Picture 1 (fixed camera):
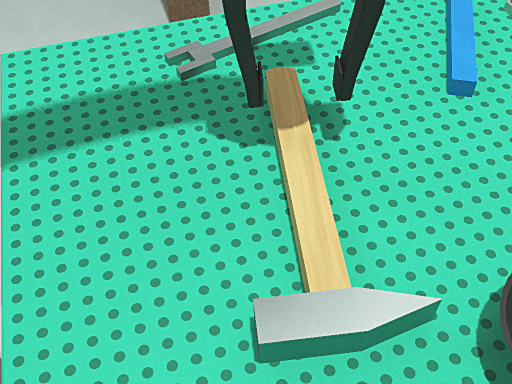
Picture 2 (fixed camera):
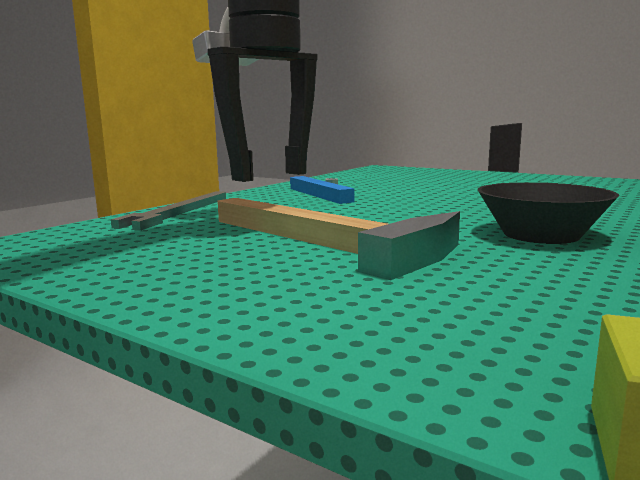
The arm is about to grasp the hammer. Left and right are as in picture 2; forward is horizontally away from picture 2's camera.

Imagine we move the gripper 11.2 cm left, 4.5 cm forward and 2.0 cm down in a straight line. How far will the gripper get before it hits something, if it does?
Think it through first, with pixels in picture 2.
Path of the gripper's tip: (270, 176) to (171, 191)
Height above the table: 5.3 cm to 3.3 cm
Nothing is in the way.
Answer: All the way
